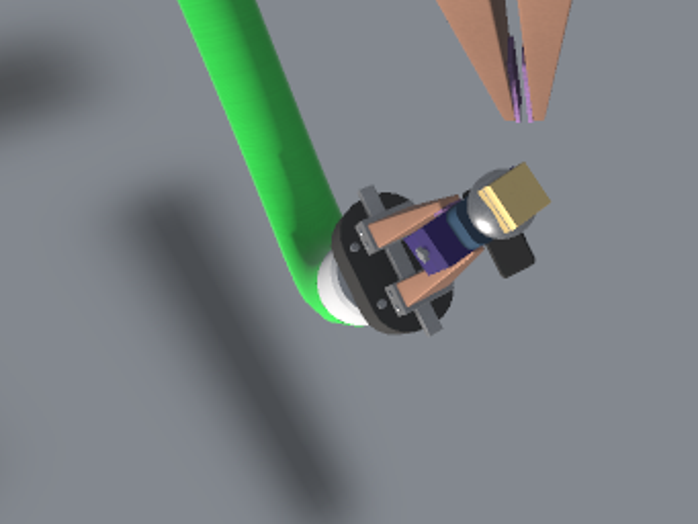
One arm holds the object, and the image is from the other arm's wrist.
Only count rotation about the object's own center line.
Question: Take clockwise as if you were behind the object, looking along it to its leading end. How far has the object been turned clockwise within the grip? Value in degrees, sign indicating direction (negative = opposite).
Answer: 9

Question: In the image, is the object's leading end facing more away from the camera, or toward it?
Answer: toward

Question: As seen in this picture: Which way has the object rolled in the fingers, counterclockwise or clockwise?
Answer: counterclockwise
